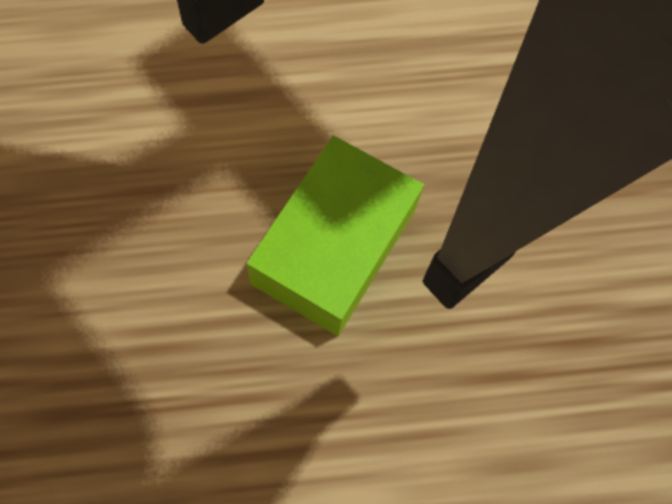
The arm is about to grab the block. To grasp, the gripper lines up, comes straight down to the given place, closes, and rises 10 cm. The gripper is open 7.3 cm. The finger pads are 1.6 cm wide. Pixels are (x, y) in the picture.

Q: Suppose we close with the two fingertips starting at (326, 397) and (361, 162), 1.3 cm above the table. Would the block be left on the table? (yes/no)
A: yes
